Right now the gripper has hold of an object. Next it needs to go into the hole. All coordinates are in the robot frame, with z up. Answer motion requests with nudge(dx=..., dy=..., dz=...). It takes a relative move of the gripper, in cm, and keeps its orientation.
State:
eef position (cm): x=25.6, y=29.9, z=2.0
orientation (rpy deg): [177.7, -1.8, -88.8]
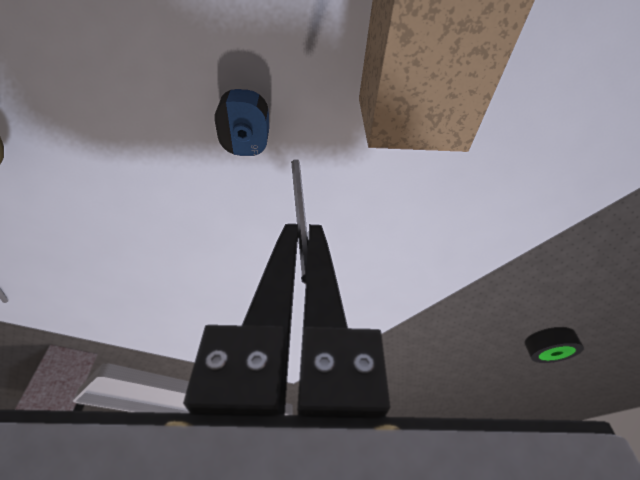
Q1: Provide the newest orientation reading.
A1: [177.7, -1.8, -88.8]

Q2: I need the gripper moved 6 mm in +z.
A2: nudge(dx=0.0, dy=0.0, dz=0.6)

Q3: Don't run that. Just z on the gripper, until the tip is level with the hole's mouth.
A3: nudge(dx=0.0, dy=0.0, dz=-1.1)
